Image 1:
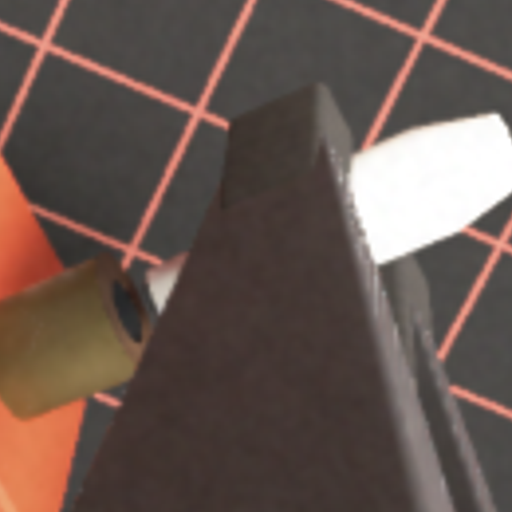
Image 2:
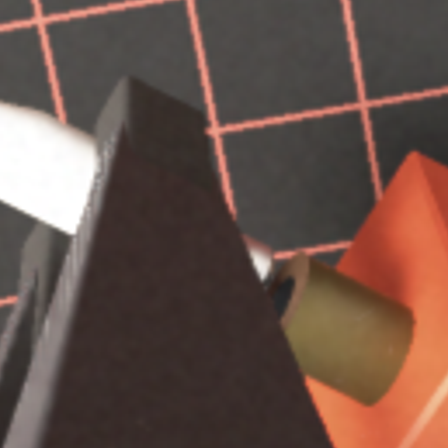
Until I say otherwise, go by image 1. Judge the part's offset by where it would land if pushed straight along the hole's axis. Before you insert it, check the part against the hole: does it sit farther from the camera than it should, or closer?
Farther
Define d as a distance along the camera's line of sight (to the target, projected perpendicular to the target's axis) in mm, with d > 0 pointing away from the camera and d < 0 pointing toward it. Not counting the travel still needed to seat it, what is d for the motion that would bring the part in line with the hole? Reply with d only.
-3
